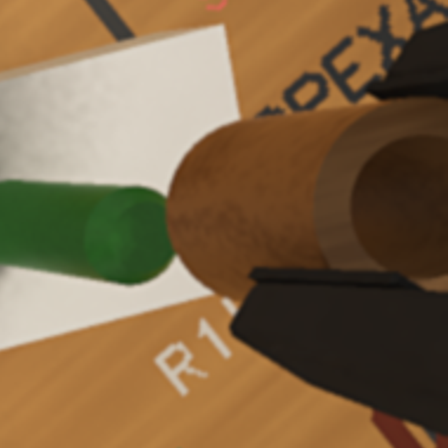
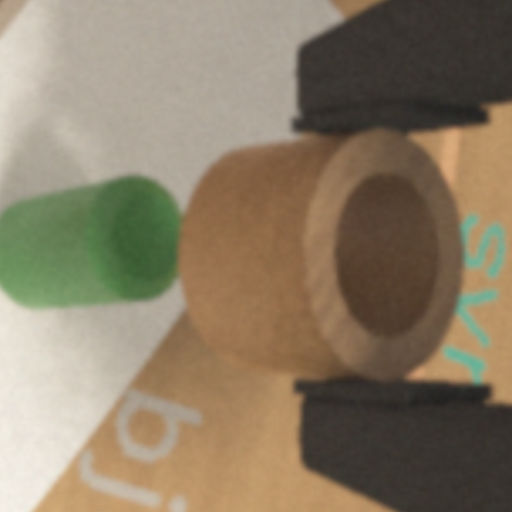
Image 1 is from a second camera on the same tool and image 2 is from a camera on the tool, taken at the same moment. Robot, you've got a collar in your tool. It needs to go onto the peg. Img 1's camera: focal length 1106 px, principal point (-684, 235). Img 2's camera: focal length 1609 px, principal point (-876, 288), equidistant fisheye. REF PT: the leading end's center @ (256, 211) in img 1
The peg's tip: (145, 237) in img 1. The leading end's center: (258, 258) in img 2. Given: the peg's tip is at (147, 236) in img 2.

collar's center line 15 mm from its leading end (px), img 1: (385, 207)
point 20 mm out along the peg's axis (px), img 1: (289, 252)
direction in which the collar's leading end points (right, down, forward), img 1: [0.00, 0.00, 1.00]
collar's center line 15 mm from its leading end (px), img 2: (361, 255)
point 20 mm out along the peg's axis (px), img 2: (253, 220)
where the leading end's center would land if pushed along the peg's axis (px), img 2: (171, 268)
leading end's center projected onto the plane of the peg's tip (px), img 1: (141, 203)
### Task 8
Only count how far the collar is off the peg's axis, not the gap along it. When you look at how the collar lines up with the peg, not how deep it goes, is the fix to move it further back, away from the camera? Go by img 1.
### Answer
Yes
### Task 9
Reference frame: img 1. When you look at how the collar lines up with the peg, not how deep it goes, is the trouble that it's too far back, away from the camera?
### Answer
No
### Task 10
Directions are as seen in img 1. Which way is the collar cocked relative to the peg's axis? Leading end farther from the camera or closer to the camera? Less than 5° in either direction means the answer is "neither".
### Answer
neither
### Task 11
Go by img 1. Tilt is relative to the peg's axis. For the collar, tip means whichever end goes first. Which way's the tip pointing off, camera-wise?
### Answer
Away from the camera.
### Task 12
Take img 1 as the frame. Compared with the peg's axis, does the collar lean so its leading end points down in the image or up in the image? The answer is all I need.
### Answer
down
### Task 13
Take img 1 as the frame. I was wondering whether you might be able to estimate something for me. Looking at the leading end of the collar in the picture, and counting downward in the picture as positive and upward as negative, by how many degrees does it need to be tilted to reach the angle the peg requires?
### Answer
-5°
